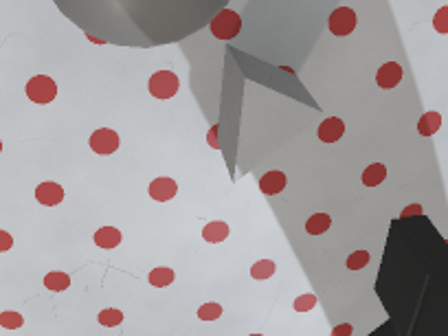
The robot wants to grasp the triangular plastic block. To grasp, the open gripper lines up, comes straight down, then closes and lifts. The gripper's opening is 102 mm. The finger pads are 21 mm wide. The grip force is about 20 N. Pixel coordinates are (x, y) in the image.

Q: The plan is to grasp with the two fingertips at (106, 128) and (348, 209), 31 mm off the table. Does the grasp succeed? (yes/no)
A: yes
